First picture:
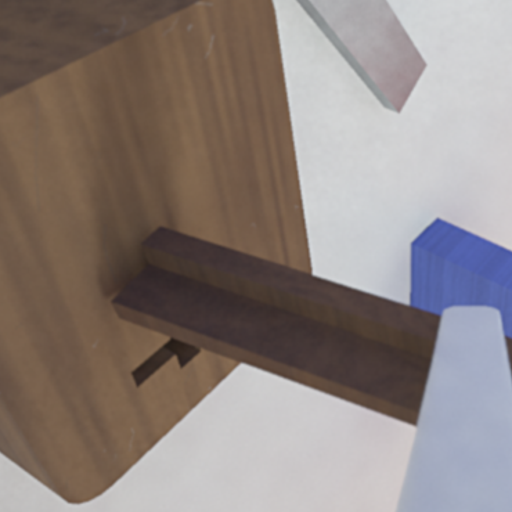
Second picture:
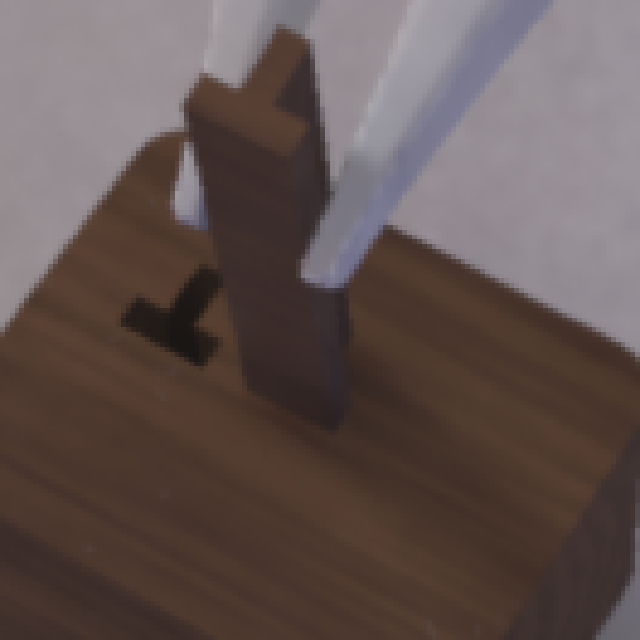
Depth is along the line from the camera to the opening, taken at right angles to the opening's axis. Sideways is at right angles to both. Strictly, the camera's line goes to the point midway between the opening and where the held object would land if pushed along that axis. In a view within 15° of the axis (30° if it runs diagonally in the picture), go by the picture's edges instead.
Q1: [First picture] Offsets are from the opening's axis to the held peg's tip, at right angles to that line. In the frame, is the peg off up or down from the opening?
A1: up
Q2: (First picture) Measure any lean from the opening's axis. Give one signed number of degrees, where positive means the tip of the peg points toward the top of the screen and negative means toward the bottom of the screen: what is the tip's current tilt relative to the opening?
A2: -8
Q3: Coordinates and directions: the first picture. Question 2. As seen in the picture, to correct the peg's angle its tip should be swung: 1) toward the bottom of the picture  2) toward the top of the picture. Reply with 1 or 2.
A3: 2
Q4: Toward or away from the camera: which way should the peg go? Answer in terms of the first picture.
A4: Away from the camera
